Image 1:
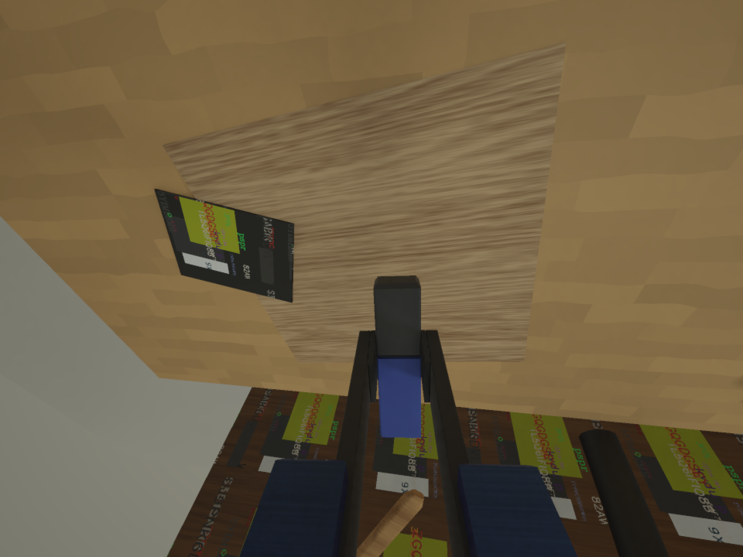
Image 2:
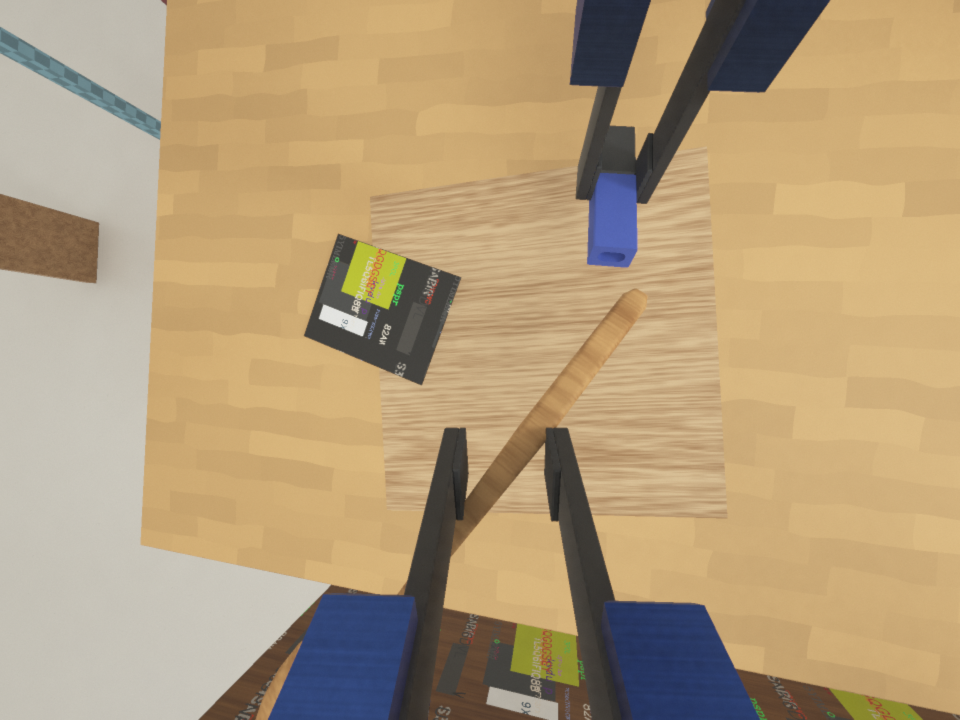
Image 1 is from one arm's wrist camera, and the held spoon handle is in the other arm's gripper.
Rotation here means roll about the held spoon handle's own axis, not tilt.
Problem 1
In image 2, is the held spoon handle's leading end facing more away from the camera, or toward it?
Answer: away

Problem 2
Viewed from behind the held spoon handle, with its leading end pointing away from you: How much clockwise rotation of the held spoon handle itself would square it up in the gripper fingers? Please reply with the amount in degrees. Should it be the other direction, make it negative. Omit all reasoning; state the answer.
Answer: -0.6

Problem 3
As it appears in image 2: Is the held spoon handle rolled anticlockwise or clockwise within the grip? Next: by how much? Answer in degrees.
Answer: clockwise, 0.6°
